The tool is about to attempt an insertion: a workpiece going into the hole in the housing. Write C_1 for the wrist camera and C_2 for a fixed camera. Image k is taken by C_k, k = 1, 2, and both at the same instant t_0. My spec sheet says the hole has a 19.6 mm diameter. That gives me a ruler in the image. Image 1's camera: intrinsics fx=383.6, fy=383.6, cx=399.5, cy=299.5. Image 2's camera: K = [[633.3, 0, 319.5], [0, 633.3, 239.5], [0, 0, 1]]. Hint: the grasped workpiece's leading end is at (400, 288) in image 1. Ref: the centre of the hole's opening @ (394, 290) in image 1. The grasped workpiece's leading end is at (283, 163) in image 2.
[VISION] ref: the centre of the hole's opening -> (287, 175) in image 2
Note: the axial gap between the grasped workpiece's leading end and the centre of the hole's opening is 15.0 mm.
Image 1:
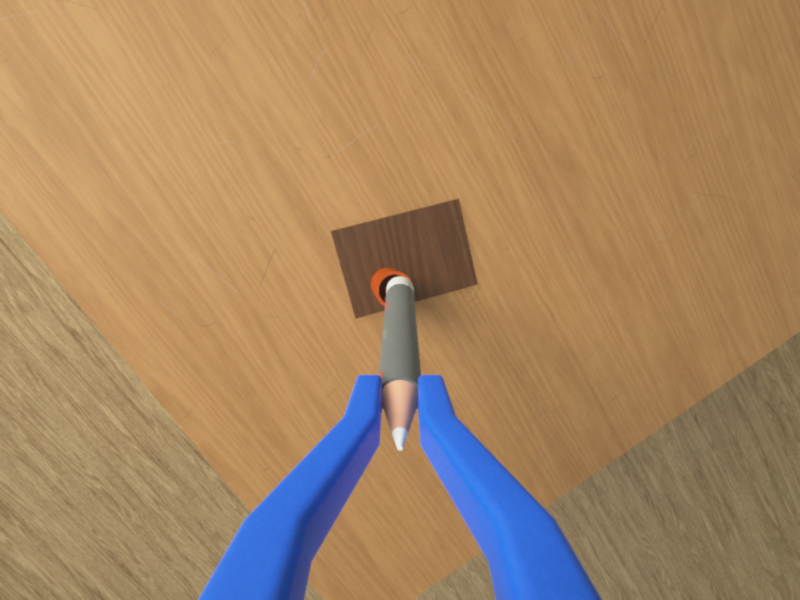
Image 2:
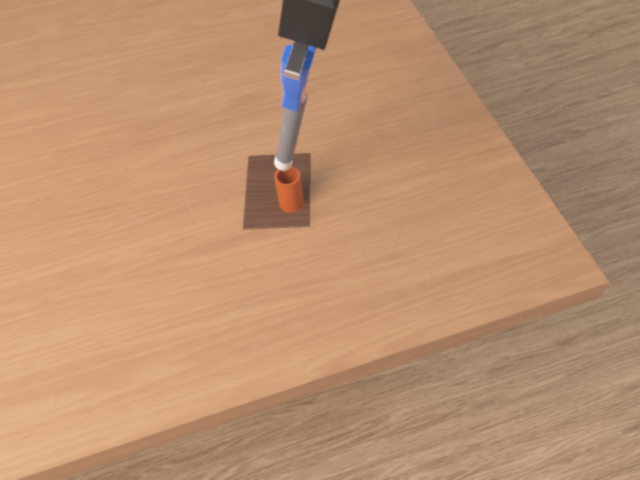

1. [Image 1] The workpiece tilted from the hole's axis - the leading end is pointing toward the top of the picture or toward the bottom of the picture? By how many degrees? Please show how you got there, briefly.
Leading end at (400, 288)
50 mm back along its center line: (400, 327)
If it were straight, that would be at (415, 300)
The difference has a component of 28.1 px toward the bottom of the picture
At about 2.15 px/mm, that's 28.1 / 2.15 = 13.1 mm
Its rear end leans asin(13.1 / 50) = 15° that way, so its leading end points toward the top of the picture
So: Up, 15 degrees

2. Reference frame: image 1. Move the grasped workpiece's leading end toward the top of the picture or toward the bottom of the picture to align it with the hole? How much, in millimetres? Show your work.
Leading end at (400, 288), hole at (394, 290)
Gap along the axis ≈ 15.0 mm
Pushed straight in, it lands at (396, 285)
Its miss has a component of 4.3 px toward the top of the picture
Scale that way ≈ 1.6 px/mm
Offset = 4.3 / 1.6 = 2.7 mm
So: Down, 2.7 mm

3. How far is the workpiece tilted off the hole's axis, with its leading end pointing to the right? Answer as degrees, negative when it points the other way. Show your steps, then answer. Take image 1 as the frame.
Leading end at (400, 288)
50 mm back along its center line: (400, 327)
If it were straight, that would be at (415, 300)
The difference has a component of 14.7 px to the left
At about 2.16 px/mm, that's 14.7 / 2.16 = 6.8 mm
Its rear end leans asin(6.8 / 50) = 8° that way, so its leading end points to the right
So: 8
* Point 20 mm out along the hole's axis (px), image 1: (398, 294)
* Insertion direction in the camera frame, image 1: [-0.14, -0.13, 0.98]
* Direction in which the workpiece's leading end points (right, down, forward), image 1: [0.00, -0.39, 0.92]
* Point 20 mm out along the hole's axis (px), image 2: (284, 161)
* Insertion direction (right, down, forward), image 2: [0.06, 0.58, 0.82]
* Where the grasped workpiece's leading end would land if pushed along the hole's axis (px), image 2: (284, 174)
